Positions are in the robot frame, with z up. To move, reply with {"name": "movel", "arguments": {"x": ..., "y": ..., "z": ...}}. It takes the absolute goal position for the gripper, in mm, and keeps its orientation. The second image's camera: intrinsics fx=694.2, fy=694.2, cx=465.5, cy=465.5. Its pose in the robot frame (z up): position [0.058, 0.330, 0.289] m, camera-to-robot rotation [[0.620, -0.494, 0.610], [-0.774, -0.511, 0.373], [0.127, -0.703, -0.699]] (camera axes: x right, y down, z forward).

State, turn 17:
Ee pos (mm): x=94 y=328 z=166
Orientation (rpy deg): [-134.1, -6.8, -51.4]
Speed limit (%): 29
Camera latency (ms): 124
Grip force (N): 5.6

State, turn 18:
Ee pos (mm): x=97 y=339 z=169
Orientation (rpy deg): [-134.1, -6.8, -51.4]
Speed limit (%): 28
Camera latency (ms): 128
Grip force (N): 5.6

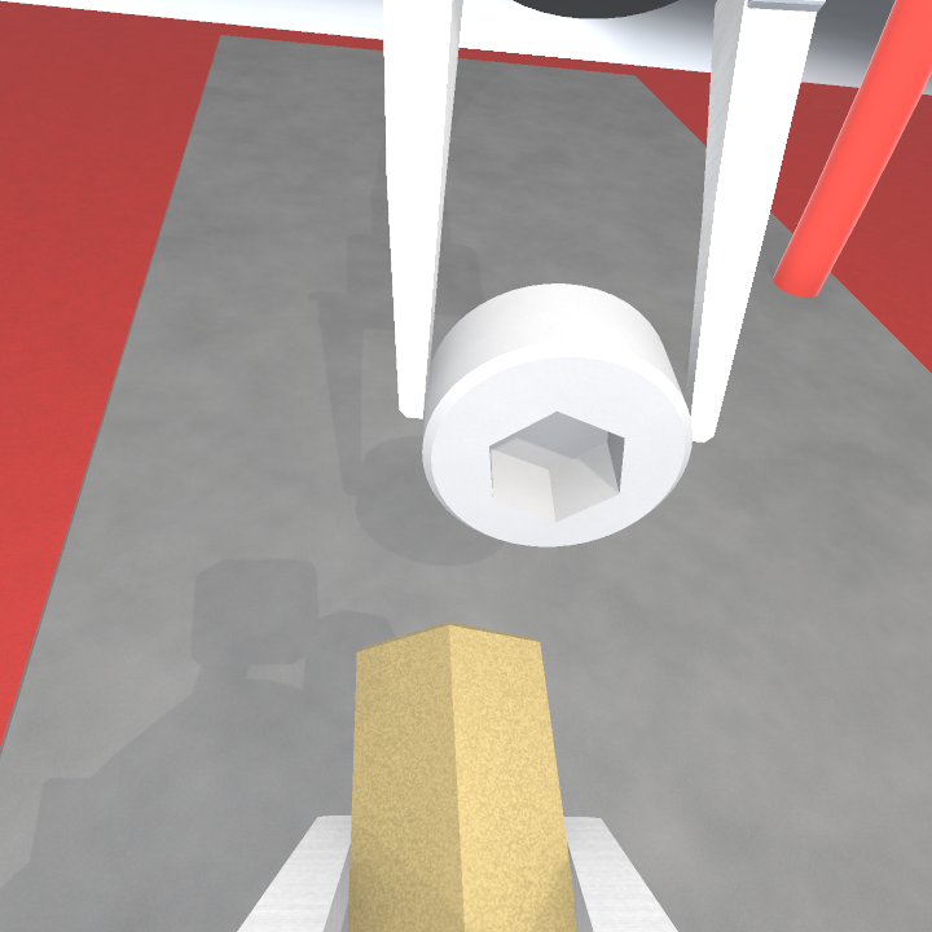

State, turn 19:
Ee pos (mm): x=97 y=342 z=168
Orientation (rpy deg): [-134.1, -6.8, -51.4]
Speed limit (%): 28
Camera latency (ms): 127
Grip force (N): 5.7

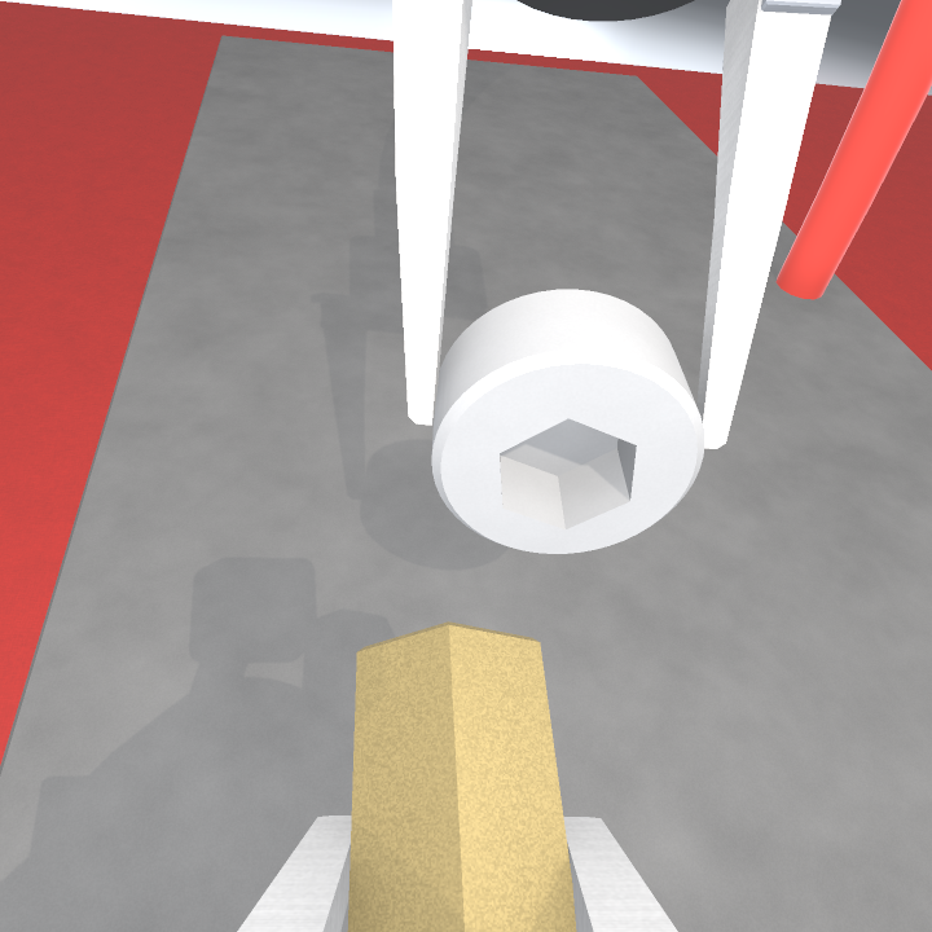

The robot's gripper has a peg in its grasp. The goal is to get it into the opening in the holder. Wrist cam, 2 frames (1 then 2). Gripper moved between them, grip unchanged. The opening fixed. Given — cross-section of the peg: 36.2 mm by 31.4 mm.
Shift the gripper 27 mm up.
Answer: {"name": "movel", "arguments": {"x": 97, "y": 342, "z": 195}}
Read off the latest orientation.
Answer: [-134.1, -6.8, -51.4]
